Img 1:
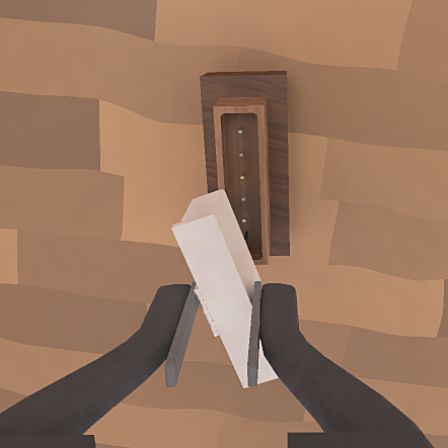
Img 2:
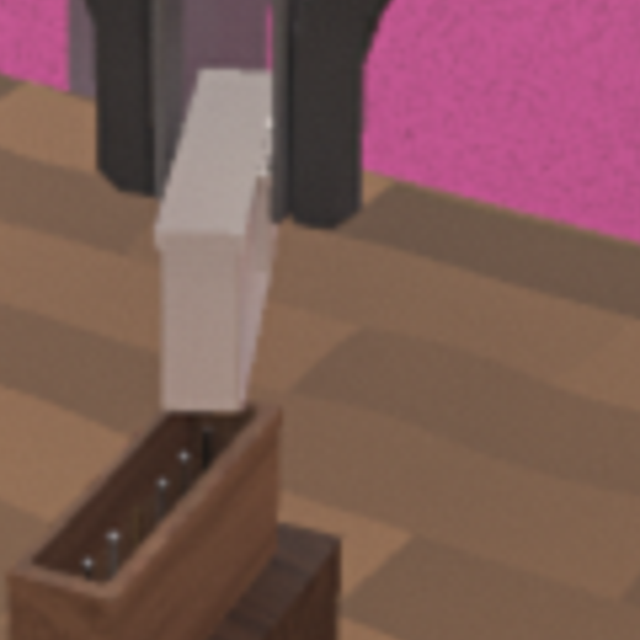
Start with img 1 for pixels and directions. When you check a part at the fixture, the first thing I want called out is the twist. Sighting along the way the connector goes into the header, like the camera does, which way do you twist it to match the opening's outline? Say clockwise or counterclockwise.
clockwise

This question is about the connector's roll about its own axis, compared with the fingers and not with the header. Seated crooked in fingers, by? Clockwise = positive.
-19°

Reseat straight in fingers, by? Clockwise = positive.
+19°

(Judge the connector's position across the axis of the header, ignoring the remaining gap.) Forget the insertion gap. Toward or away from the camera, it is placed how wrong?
Too far away from the camera

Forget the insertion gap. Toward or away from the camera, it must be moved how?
Toward the camera

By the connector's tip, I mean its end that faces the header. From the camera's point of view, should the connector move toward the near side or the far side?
Toward the near side.
